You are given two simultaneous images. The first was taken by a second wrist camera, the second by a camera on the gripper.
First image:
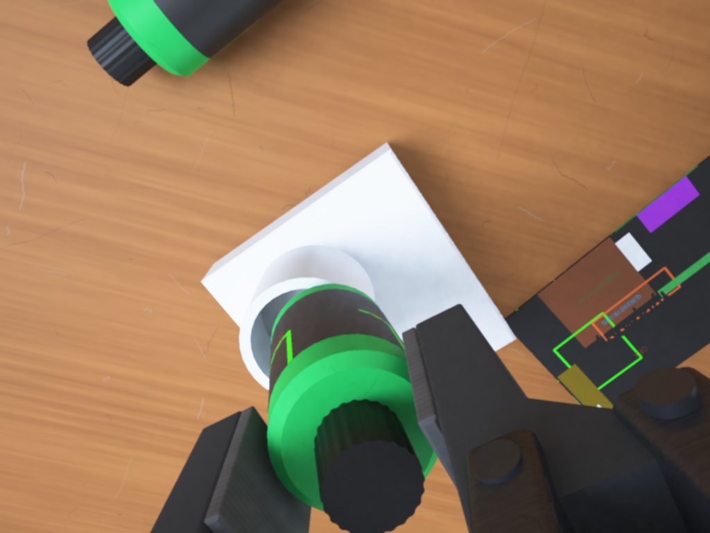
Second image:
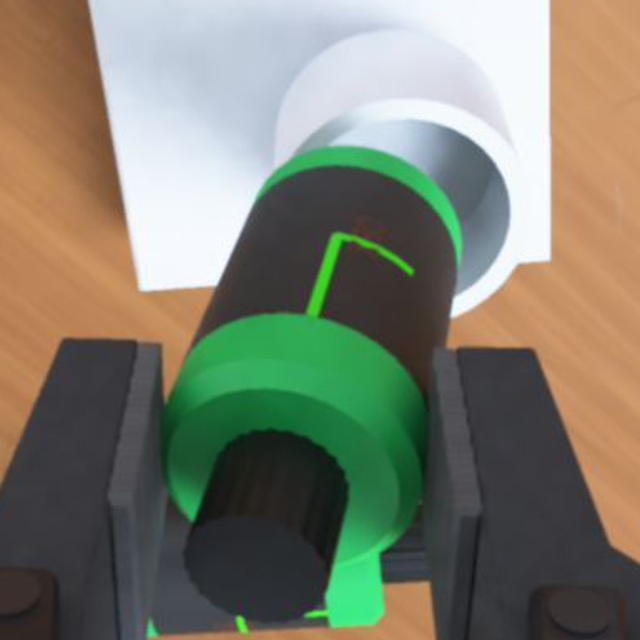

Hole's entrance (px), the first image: (309, 343)
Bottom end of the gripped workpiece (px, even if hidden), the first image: (329, 338)
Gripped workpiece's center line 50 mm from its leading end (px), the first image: (361, 448)
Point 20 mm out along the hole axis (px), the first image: (302, 387)
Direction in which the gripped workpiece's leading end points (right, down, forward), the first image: [-0.14, -0.19, 0.97]
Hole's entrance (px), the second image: (400, 218)
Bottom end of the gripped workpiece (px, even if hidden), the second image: (355, 231)
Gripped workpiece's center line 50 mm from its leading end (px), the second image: (277, 495)
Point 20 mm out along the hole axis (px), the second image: (410, 297)
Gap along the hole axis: 4 mm
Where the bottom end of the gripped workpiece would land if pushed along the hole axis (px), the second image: (354, 219)
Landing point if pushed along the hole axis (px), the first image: (330, 331)
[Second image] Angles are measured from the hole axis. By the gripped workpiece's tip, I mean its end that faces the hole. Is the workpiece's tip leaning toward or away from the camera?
It's leaning toward the camera.
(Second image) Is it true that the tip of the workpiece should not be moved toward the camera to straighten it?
Yes
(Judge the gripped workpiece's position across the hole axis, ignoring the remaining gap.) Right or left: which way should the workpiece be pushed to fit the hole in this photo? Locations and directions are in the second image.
It should be pushed to the right.
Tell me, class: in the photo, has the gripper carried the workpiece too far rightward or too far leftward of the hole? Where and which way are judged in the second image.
It has carried it too far leftward.
